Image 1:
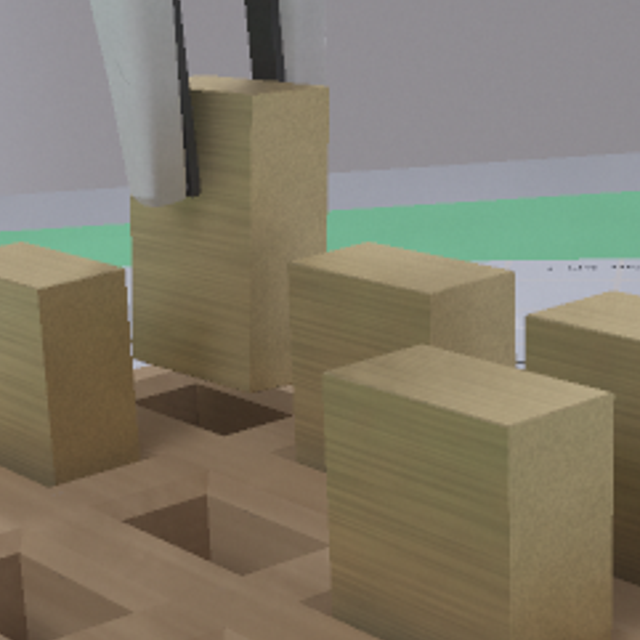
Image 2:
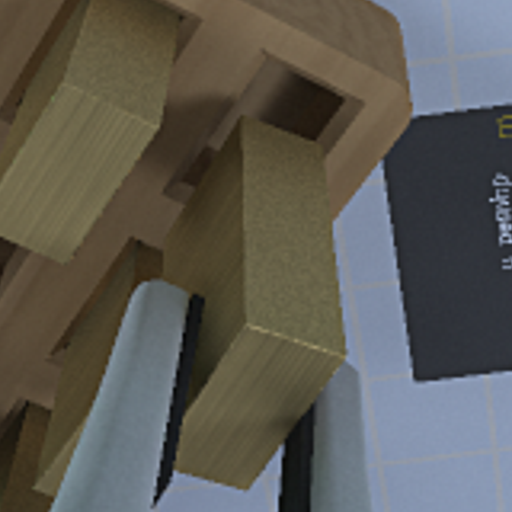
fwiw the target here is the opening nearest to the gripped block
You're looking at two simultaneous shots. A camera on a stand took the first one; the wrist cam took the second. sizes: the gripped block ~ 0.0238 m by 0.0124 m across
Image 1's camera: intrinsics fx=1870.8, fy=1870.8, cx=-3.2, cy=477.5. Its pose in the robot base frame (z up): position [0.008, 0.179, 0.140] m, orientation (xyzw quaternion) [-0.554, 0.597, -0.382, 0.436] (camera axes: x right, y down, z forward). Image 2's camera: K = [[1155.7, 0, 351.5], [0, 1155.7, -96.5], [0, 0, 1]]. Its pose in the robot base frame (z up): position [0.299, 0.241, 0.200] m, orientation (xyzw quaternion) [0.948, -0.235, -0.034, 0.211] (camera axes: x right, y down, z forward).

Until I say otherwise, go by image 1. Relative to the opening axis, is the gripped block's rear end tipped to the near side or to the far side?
Far side

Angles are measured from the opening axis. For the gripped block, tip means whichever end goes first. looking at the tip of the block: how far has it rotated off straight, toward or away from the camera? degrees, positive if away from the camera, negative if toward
-2.4°

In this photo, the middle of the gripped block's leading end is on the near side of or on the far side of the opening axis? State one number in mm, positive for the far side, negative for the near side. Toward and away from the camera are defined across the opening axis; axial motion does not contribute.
-4

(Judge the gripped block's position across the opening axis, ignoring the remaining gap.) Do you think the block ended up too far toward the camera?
Yes

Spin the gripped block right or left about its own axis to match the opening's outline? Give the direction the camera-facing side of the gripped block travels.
Left

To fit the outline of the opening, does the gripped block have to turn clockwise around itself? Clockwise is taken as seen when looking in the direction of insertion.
Yes

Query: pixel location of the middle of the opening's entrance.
(210, 397)

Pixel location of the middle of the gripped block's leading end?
(225, 368)

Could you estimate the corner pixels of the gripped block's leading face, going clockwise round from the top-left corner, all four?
(132, 359), (204, 345), (324, 377), (249, 394)

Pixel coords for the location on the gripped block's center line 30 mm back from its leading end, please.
(226, 136)

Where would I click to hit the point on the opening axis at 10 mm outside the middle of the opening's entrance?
(205, 325)

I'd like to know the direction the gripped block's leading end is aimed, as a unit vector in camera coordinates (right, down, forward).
[0.03, 0.95, 0.29]

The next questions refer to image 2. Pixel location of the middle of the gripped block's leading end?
(242, 191)

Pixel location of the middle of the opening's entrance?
(261, 149)

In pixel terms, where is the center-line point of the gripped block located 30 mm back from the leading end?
(245, 365)

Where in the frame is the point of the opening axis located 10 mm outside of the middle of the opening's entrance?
(259, 194)

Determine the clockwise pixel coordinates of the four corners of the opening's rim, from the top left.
(266, 65), (347, 106), (257, 226), (179, 190)

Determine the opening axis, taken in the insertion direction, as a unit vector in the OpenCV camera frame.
[-0.04, -0.42, 0.91]

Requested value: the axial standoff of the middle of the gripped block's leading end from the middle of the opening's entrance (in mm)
5 mm

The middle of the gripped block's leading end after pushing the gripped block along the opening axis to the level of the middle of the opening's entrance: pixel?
(244, 169)

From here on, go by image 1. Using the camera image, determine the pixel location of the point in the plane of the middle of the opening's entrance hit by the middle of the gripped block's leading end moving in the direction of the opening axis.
(227, 405)

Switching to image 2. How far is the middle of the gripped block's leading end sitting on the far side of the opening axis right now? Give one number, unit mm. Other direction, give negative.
4

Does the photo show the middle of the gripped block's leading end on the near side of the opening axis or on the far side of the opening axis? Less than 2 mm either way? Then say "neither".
Far side

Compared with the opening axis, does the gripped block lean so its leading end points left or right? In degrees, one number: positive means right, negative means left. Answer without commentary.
-3.7

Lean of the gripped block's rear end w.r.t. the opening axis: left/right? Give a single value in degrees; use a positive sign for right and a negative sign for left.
3.7
